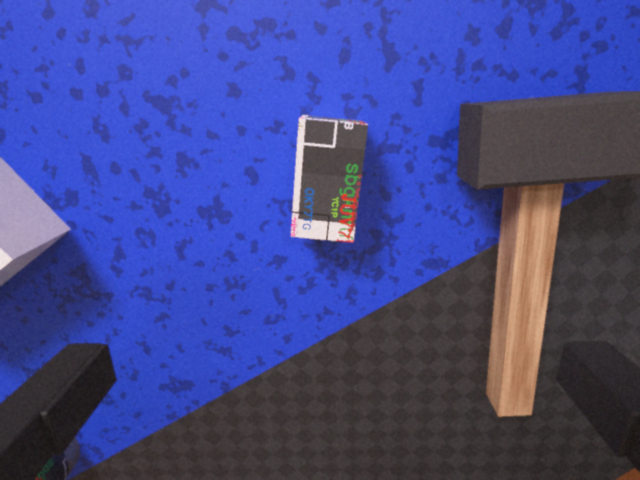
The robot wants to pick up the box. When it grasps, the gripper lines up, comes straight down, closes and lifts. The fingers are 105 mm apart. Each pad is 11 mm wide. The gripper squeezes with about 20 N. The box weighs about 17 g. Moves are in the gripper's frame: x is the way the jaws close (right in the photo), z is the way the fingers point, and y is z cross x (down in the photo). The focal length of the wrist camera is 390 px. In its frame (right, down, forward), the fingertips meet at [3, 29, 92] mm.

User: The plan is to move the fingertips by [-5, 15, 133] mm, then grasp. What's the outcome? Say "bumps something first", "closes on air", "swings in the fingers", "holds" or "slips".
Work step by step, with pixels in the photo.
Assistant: Open fingertips: [231, 234] and [415, 232]
Their height above the table: 22 mm
Way in: clear.
The fingers overlap it by 10 mm from their tips.
Width at the pads: 34 mm
Once gripped, the pads press on it head-on.
Weight: about 17 g
Center of mass: [327, 177], 30 mm horizontally from the middle of where it's gripped
The pads can hold that.
Answer: holds

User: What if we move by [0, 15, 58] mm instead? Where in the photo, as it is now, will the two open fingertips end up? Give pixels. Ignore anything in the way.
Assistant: [198, 299] and [468, 297]

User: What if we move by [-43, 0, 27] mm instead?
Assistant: [22, 305] and [363, 302]

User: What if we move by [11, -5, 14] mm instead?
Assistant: [179, 311] and [577, 308]
